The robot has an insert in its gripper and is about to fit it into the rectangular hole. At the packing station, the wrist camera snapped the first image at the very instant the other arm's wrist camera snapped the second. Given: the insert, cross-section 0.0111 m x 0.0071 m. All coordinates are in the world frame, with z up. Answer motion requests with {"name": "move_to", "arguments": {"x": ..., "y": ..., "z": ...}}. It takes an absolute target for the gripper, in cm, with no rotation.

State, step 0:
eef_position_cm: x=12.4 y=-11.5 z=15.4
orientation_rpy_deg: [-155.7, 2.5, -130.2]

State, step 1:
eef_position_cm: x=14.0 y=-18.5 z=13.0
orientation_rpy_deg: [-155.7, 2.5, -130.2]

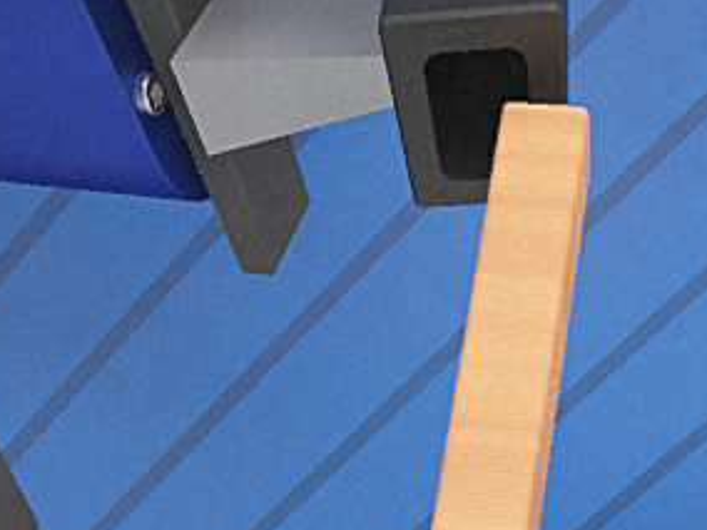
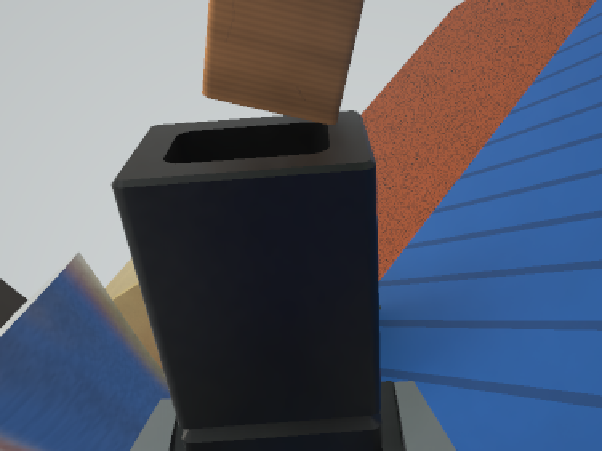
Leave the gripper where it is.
{"name": "move_to", "arguments": {"x": 14.0, "y": -18.5, "z": 13.0}}

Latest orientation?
[-155.7, 2.5, -130.2]

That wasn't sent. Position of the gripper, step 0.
x=12.4 y=-11.5 z=15.4

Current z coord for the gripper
13.0 cm
